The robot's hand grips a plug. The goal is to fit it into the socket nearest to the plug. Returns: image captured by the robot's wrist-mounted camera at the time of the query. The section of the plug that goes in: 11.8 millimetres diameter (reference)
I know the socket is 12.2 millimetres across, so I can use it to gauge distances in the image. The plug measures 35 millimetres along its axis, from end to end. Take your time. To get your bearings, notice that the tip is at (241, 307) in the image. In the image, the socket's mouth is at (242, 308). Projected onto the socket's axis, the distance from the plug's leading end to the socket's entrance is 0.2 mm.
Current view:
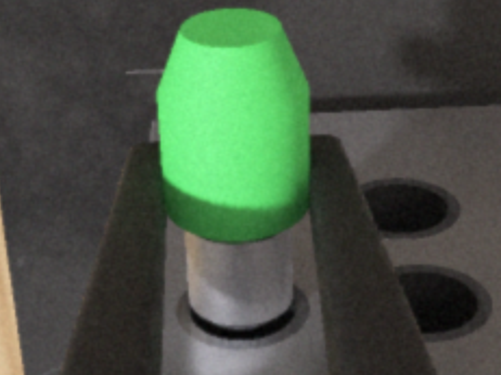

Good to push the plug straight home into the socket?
Yes. It's lined up and straight, so push it straight in.
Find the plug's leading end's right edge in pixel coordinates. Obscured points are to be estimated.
(277, 306)
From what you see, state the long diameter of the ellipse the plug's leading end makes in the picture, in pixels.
72 px
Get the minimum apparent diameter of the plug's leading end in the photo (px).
41 px
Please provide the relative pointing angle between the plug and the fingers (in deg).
91 degrees
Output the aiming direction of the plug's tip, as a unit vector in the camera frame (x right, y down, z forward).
[0.05, 0.88, 0.47]
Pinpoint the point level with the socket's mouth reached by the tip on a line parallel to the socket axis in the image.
(241, 309)
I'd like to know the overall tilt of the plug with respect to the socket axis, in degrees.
0 degrees
